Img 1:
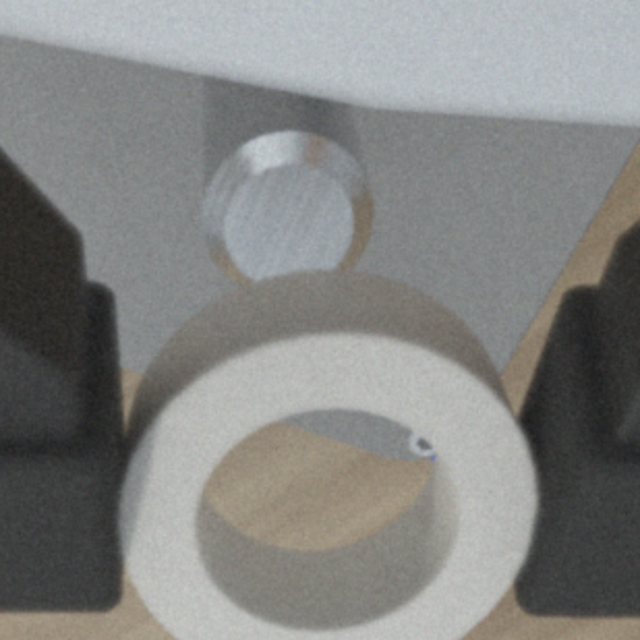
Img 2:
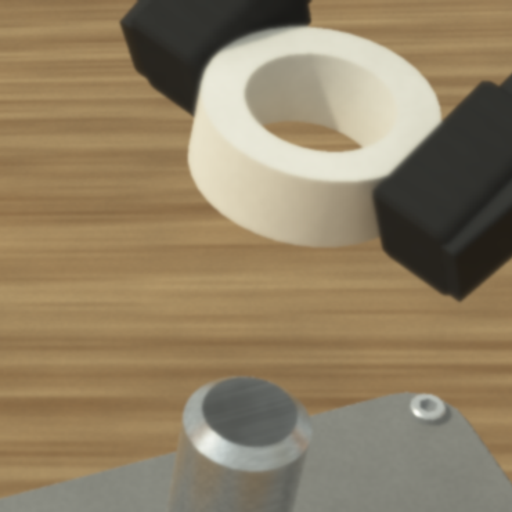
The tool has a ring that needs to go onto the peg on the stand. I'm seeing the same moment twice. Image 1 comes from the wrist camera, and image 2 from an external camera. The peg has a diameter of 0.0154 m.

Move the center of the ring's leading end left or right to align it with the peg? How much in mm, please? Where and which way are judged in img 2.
Left, 0.4 mm

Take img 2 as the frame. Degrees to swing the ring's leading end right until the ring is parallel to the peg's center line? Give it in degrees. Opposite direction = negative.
1

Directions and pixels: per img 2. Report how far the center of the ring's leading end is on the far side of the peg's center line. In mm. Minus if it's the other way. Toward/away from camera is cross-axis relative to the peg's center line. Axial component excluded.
0.7

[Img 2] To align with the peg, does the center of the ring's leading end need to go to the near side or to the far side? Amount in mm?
Near side, 0.7 mm

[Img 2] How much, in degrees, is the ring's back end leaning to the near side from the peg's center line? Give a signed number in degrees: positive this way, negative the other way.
-1
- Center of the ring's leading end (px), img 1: [315, 449]
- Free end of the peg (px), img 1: [288, 228]
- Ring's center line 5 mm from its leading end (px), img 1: [321, 489]
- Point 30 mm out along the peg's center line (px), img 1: [309, 400]
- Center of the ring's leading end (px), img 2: [304, 169]
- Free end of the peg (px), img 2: [249, 411]
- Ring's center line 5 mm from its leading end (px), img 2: [313, 133]
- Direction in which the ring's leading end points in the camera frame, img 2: [-0.05, 0.65, 0.76]
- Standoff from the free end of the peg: 37.8 mm
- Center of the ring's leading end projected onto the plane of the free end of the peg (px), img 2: [253, 407]
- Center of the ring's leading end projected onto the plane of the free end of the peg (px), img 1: [287, 219]
